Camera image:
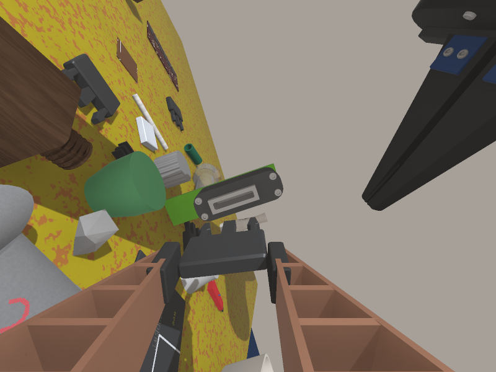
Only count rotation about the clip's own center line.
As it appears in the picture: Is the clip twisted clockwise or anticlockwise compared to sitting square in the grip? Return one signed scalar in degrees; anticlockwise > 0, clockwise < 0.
8
